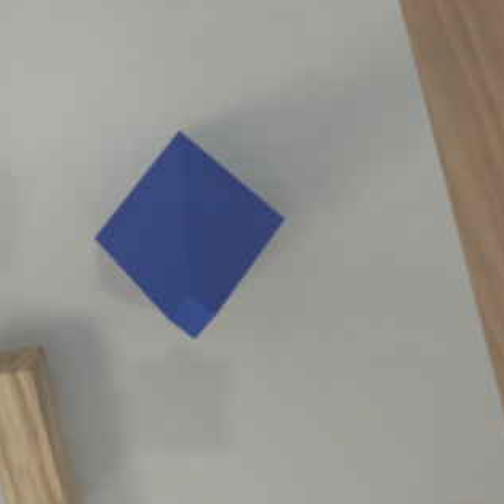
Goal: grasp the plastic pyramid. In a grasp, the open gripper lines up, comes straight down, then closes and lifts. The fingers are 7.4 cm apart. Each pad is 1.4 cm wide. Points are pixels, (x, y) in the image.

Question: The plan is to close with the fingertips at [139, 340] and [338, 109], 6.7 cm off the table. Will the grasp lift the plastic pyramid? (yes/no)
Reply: yes
